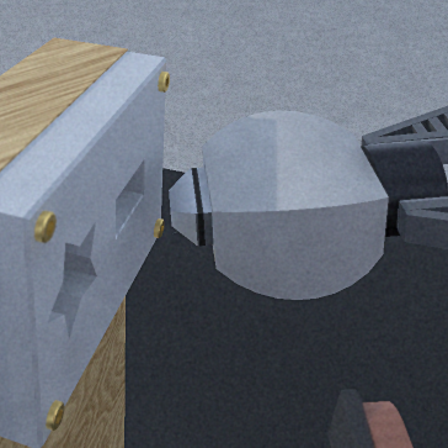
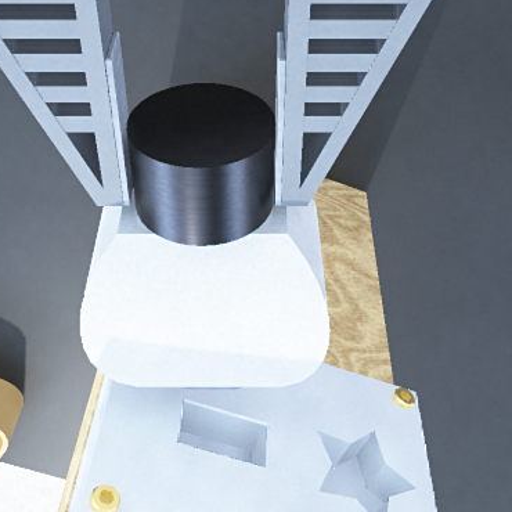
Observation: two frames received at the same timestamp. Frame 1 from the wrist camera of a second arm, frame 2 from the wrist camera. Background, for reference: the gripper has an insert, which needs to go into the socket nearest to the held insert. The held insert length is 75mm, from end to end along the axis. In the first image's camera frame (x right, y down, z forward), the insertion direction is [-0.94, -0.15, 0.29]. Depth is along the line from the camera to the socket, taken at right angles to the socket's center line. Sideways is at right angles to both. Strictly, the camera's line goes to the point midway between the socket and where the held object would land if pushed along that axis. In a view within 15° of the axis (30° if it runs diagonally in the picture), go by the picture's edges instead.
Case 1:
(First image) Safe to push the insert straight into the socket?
No. Tilt the insert's back end 17 deg down in the image and 13 deg closer to the camera, pivoting on its tip. Turn it 4 deg clockwise, as seen from its back end. Move the insert 0.5 mm up in the image and 9.0 mm closer to the camera. Then slide it straight in.

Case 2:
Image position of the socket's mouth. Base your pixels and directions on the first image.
[130, 197]

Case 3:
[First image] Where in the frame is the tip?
[170, 207]

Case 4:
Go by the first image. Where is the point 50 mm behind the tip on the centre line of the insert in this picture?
[343, 193]

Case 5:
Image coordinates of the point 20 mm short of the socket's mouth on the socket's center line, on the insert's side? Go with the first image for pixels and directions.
[199, 212]

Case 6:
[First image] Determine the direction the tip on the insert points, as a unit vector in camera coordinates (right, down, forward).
[-1.00, 0.09, 0.02]

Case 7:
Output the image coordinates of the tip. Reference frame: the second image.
[212, 380]

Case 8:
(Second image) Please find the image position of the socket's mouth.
[224, 432]

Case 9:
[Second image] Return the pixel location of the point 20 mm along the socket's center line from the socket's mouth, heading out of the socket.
[255, 378]

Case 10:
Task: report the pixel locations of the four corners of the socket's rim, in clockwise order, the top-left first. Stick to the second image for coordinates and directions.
[184, 400], [267, 424], [266, 466], [178, 441]

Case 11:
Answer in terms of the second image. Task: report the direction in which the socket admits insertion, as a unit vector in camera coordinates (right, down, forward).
[-0.35, 0.78, 0.51]

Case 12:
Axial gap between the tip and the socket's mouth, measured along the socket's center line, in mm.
9.6 mm

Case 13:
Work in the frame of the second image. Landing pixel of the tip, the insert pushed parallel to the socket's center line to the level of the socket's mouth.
[199, 405]

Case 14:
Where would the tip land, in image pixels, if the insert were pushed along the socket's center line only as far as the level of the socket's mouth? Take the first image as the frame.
[139, 200]
